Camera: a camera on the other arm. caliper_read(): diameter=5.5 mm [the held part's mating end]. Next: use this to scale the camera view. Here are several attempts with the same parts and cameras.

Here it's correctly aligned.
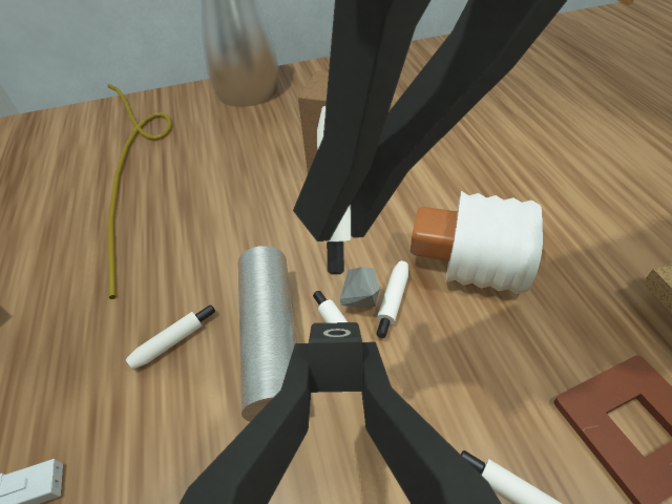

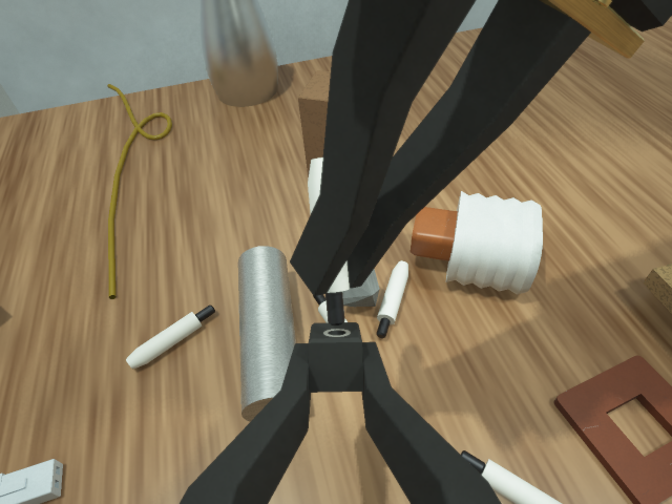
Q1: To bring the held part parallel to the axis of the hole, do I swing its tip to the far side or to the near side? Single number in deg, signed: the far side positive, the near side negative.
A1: +3

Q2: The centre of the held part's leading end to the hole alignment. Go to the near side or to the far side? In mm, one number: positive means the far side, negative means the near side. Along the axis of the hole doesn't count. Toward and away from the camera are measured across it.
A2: +3.9

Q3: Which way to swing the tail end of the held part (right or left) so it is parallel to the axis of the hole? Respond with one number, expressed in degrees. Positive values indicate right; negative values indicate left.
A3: +4

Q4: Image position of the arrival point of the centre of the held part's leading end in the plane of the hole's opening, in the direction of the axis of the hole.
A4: (336, 336)

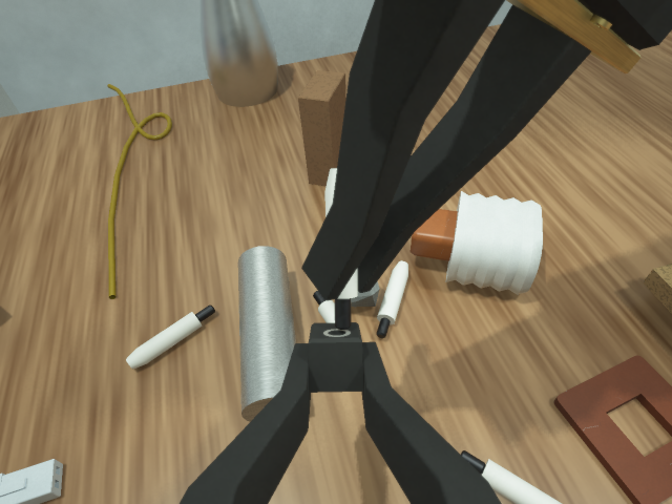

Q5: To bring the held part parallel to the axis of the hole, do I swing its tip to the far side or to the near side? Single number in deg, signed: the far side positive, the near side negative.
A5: 0

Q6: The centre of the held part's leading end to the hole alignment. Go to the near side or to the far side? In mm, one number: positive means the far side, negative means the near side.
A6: -2.1

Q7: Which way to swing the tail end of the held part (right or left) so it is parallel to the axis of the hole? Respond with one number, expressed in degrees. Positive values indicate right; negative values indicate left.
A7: 0

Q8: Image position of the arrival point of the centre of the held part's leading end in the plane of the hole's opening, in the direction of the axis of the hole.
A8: (343, 330)
